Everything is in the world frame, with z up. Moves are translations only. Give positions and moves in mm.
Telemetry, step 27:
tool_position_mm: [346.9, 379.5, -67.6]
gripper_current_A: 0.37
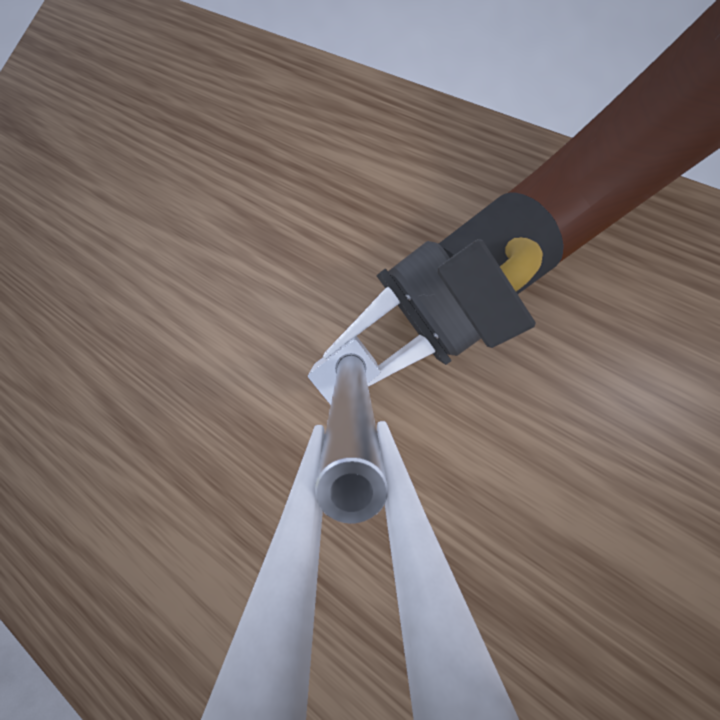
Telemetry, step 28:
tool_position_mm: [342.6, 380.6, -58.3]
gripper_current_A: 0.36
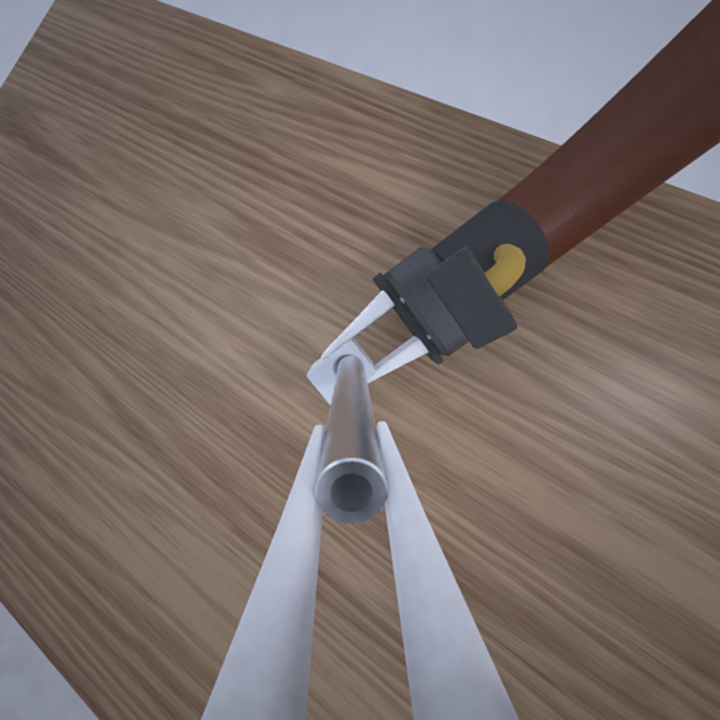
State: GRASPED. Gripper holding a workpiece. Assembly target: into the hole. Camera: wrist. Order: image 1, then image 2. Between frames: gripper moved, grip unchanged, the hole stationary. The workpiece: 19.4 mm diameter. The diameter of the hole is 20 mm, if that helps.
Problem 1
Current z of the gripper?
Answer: -58.3
